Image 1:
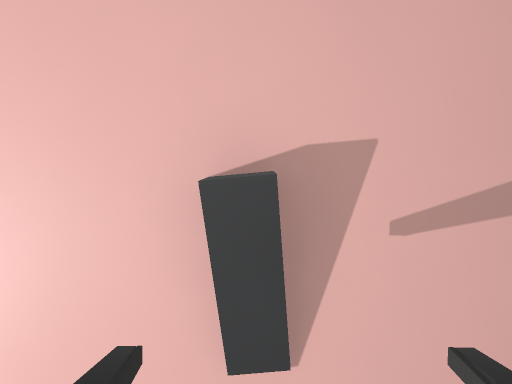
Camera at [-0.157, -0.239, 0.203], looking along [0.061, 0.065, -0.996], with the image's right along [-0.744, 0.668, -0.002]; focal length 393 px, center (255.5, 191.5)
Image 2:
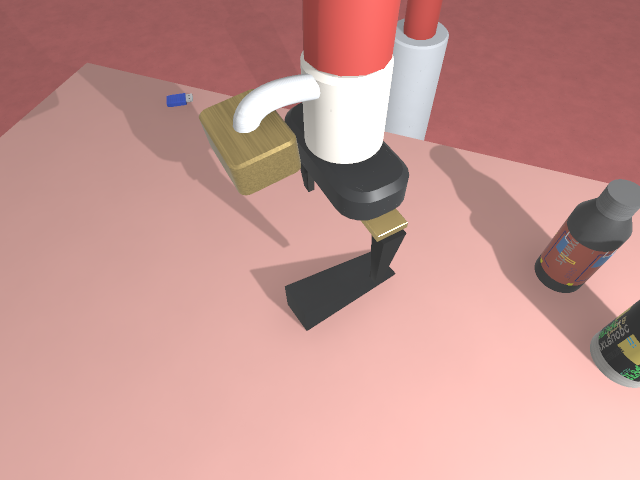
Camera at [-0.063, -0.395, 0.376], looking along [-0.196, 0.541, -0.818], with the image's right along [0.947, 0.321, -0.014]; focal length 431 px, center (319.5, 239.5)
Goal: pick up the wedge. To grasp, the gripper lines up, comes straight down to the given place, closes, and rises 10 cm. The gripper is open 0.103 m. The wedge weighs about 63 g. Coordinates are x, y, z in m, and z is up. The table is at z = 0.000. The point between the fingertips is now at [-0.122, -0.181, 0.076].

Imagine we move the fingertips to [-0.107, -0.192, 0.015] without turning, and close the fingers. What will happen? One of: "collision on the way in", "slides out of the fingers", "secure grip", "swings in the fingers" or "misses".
secure grip

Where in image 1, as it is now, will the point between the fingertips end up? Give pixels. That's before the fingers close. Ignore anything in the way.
[244, 295]

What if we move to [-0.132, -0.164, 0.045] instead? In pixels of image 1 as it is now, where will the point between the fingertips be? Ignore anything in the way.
[332, 331]

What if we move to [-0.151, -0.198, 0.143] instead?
[398, 375]
